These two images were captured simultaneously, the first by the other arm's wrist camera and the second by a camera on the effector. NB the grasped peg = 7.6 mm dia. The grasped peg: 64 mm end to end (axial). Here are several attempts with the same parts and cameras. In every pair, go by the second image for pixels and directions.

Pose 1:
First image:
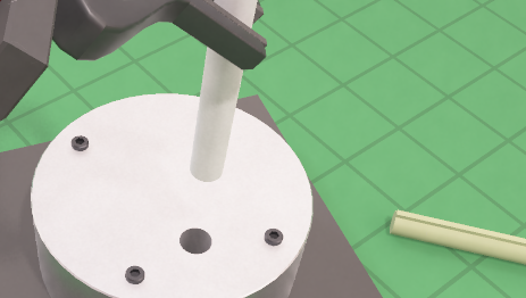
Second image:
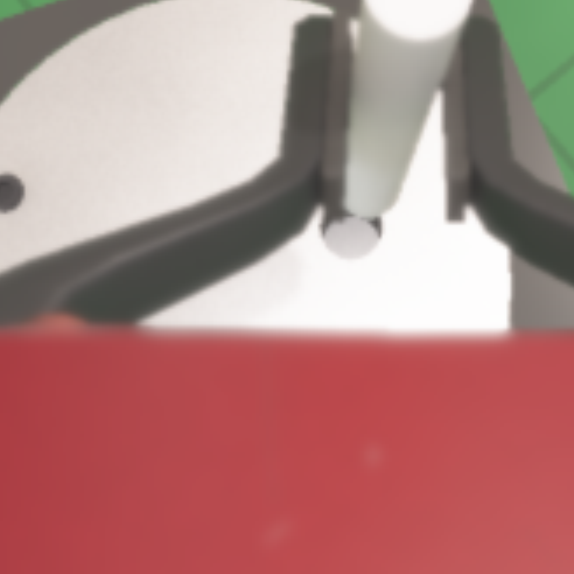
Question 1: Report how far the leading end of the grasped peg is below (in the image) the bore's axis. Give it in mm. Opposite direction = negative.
-0.1

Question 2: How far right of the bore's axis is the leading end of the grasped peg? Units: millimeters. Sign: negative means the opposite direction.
+1.9

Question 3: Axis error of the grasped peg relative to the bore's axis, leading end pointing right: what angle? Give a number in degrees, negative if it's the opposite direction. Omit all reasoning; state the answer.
-2

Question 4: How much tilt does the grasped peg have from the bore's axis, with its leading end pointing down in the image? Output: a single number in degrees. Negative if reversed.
+1

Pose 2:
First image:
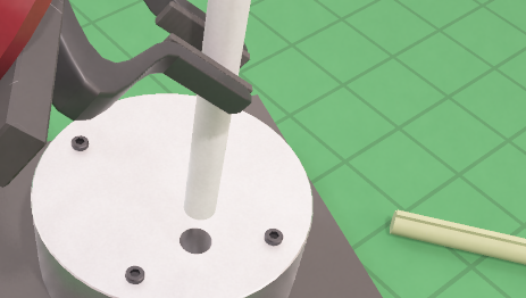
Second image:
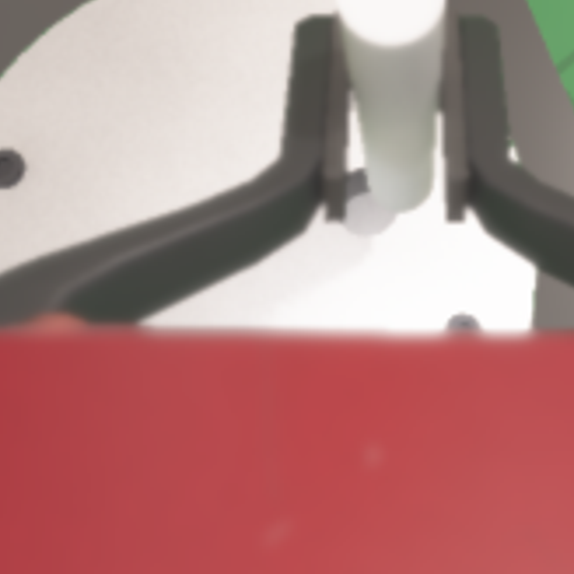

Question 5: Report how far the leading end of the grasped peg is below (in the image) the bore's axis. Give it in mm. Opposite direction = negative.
+0.5

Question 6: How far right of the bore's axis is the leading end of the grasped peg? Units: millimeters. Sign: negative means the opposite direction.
+4.2

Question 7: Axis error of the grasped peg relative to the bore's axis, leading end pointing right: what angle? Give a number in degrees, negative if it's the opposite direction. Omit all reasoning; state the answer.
+1

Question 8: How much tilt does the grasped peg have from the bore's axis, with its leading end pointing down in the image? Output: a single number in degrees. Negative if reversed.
+1

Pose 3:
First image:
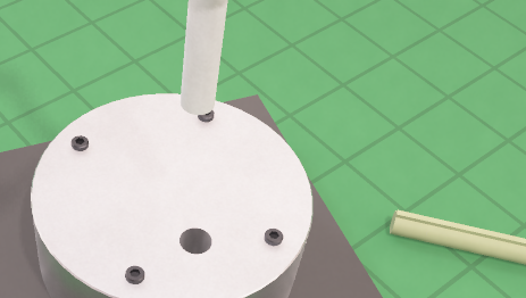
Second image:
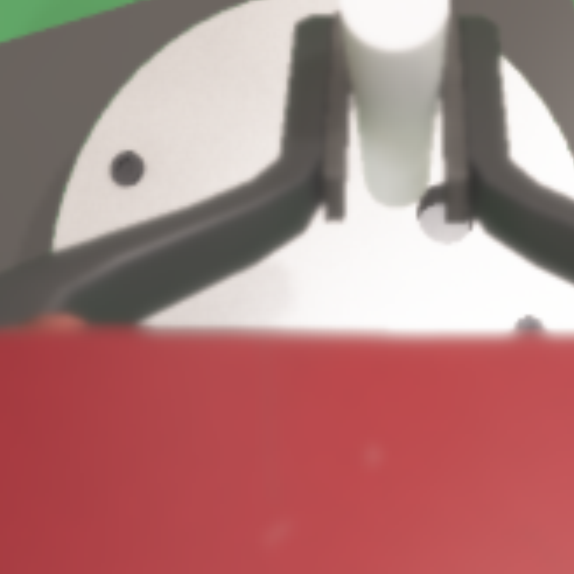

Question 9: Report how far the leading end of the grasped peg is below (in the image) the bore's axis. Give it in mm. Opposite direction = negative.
+2.3

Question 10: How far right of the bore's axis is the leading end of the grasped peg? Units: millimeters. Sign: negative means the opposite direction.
-7.0

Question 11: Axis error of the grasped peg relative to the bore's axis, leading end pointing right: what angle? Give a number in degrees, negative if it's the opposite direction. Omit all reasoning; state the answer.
0

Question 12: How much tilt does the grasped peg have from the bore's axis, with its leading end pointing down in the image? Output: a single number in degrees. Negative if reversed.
0

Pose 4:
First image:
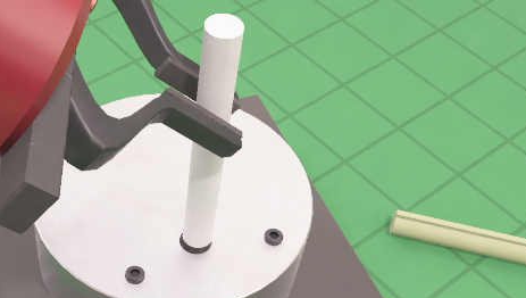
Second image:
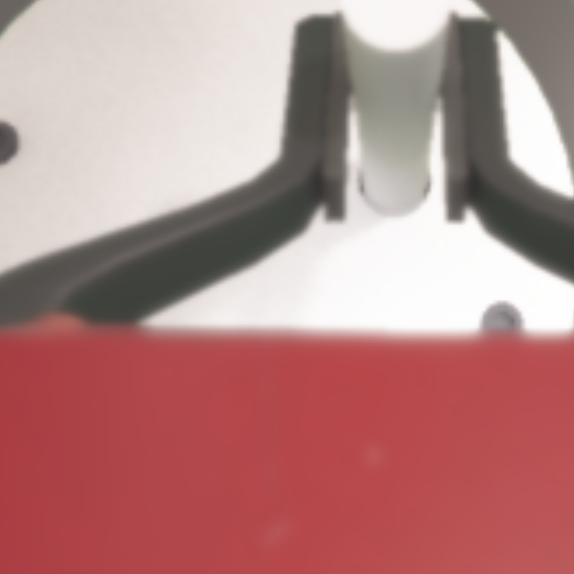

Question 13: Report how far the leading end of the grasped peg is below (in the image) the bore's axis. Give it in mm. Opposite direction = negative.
-0.3

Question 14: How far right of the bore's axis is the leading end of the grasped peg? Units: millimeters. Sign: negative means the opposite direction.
0.0

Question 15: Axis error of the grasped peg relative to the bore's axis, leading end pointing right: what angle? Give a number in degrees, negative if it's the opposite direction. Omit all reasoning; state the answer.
+1

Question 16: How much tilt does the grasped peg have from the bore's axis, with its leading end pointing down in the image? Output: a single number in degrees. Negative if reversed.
0

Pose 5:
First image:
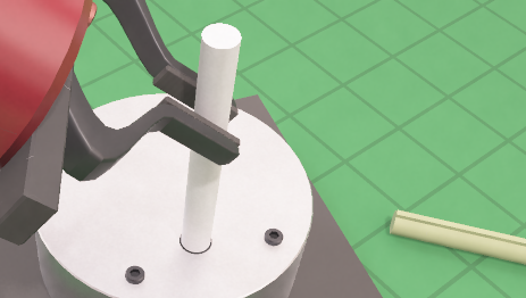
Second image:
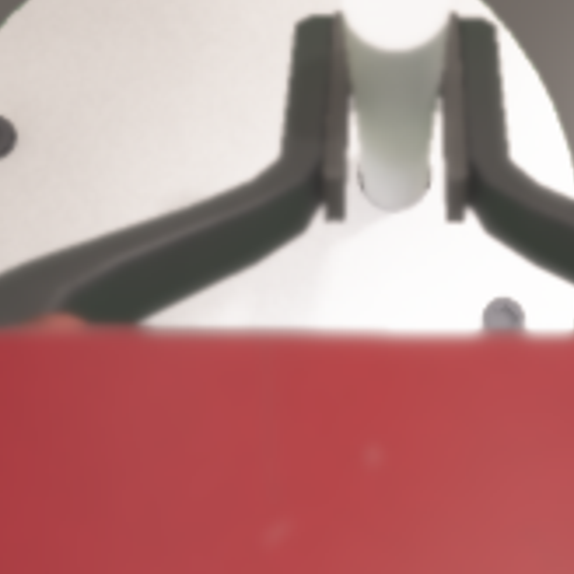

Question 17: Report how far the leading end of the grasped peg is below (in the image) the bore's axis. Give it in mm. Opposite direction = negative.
0.0

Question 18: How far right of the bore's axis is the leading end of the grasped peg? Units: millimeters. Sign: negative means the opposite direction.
0.0

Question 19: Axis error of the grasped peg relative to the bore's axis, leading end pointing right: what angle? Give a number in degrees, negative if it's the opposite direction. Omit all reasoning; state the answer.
0

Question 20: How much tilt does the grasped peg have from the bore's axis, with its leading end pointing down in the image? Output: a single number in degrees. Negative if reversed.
0

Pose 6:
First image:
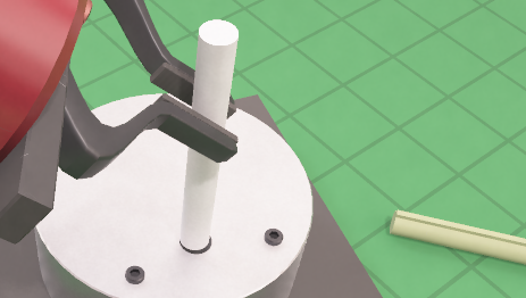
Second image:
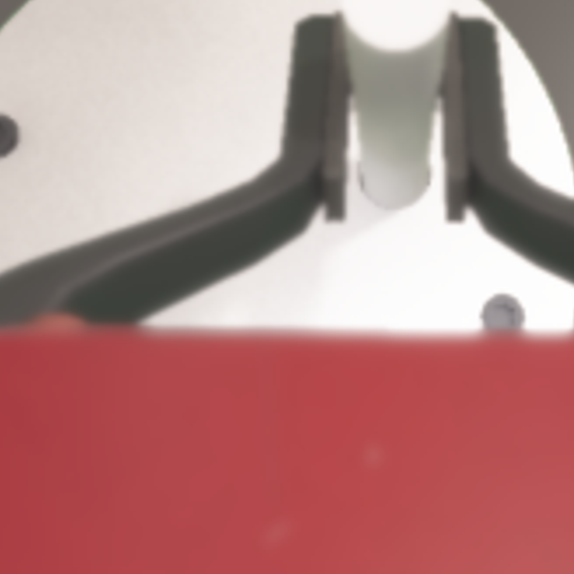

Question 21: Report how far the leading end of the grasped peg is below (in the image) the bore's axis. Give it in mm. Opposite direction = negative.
+0.4

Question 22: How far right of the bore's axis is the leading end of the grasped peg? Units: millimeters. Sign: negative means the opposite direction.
0.0

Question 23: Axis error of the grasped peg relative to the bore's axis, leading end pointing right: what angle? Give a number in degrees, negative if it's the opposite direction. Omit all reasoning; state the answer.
0

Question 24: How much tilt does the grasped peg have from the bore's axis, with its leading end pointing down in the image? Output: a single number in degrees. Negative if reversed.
0
